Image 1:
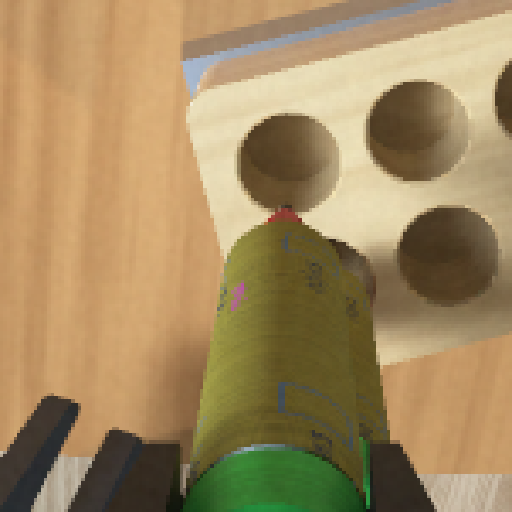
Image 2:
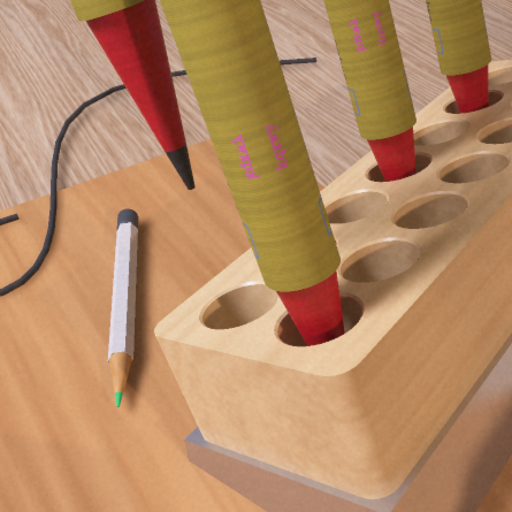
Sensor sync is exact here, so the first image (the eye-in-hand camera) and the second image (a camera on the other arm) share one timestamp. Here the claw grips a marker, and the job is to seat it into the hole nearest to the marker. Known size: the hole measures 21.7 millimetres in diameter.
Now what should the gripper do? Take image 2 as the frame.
It's lined up and straight, so push it straight in.
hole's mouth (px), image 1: (290, 164)
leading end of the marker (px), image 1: (285, 208)
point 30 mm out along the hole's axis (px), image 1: (289, 198)
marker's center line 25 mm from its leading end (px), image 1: (284, 244)
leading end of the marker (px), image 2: (191, 188)
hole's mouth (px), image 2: (239, 304)
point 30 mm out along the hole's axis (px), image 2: (200, 205)
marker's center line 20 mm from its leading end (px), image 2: (161, 112)
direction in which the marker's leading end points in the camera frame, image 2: [0.29, 0.84, 0.46]
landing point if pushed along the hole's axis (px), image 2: (238, 306)
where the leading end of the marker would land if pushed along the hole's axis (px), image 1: (286, 167)

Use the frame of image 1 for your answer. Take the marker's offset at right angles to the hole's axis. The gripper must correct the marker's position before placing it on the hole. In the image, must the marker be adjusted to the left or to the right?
To the right

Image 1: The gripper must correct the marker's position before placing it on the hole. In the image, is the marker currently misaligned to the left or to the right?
To the left
